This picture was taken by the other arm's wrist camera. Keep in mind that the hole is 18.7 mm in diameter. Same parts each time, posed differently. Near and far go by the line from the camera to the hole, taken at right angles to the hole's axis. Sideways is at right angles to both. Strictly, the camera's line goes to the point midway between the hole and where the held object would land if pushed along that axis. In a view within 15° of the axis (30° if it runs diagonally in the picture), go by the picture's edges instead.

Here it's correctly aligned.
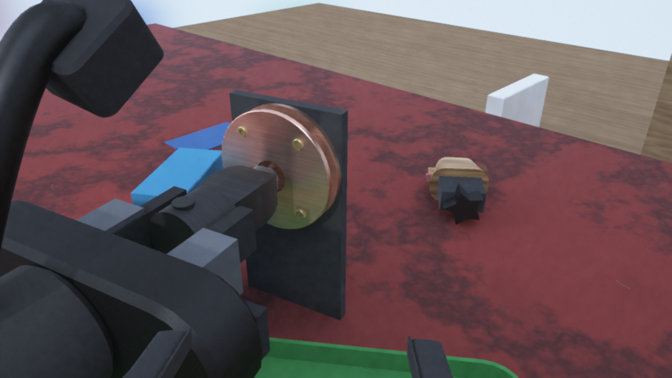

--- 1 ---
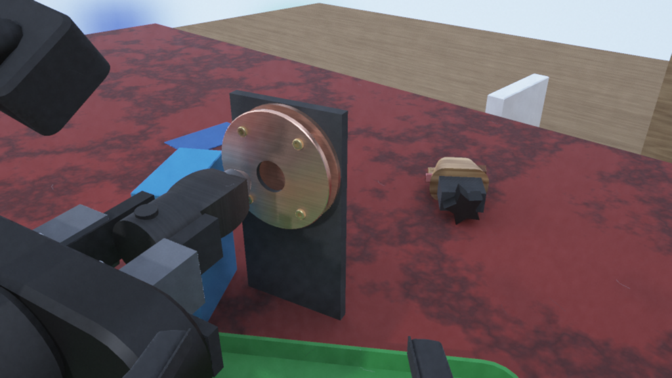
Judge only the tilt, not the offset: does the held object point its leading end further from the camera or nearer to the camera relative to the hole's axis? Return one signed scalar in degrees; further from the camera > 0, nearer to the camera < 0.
-2
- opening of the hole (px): (270, 176)
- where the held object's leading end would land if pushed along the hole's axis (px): (255, 172)

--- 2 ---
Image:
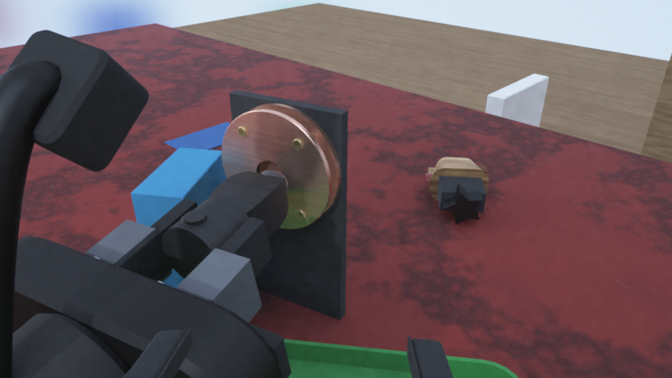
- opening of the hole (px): (270, 176)
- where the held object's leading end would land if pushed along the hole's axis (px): (279, 179)
